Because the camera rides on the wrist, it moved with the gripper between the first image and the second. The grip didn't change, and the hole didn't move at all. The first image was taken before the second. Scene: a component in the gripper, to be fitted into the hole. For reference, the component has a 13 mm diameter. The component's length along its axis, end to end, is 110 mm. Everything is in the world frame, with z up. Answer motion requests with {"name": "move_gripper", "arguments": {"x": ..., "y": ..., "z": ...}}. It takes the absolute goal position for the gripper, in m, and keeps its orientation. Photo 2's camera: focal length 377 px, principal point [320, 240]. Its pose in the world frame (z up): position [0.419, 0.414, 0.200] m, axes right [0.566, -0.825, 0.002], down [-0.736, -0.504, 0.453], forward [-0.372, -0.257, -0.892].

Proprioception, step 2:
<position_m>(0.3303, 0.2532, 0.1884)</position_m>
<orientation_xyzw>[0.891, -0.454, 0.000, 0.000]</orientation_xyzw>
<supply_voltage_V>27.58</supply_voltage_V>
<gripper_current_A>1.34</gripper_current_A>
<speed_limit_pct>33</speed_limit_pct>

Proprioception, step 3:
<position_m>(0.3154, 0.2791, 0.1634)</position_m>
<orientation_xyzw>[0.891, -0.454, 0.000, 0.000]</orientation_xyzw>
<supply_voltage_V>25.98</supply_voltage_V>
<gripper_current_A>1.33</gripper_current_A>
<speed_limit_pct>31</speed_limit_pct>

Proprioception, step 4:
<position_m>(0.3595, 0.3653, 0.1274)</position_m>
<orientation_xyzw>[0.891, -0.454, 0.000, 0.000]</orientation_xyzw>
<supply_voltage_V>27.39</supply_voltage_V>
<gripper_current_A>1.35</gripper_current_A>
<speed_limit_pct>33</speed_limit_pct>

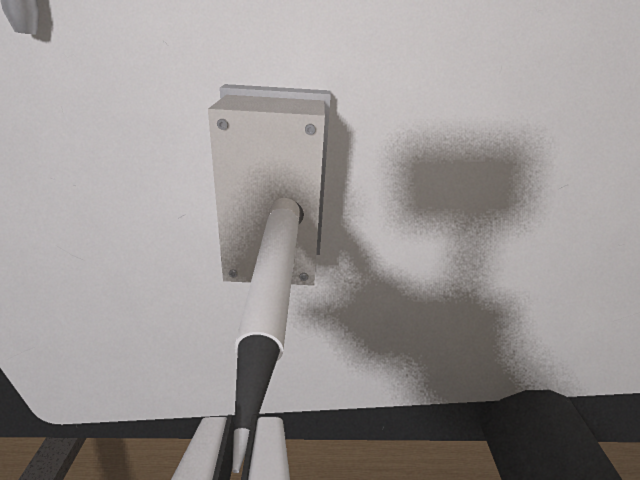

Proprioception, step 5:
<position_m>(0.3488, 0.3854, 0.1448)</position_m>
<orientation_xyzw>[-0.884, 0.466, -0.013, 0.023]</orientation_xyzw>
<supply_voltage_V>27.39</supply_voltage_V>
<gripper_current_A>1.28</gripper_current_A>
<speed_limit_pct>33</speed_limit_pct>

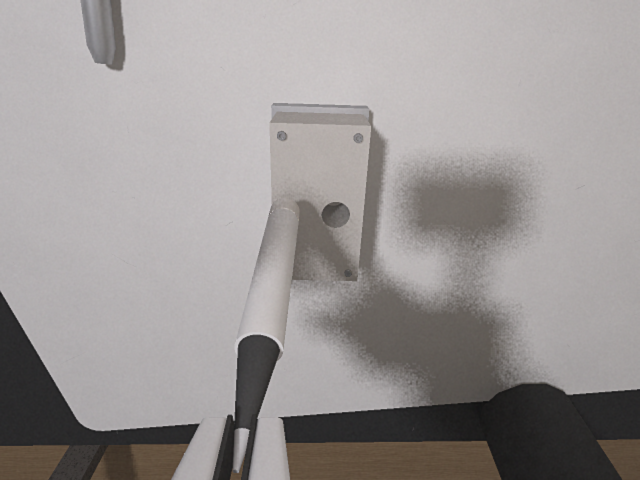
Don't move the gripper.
{"name": "move_gripper", "arguments": {"x": 0.3488, "y": 0.3854, "z": 0.1448}}
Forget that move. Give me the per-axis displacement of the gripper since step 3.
(0.0334, 0.1063, -0.0186)
